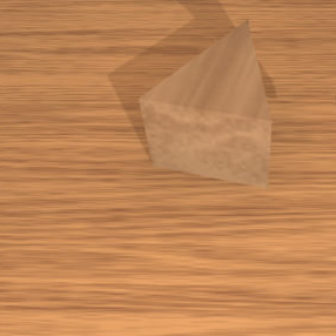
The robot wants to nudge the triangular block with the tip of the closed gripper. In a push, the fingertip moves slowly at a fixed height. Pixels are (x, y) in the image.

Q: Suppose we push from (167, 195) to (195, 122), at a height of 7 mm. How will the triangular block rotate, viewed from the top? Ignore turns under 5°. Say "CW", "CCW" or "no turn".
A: CW
